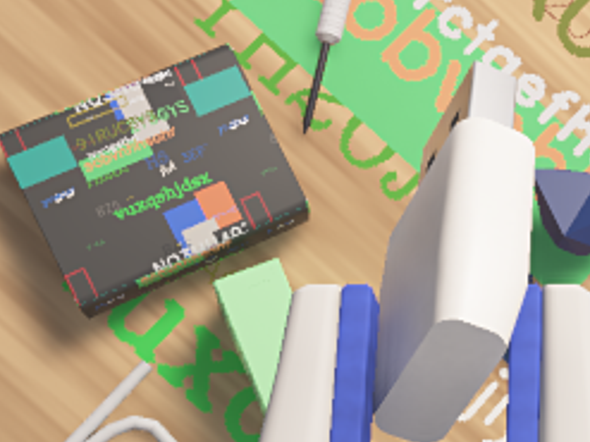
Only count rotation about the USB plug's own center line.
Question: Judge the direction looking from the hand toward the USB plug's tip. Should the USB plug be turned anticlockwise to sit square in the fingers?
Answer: yes
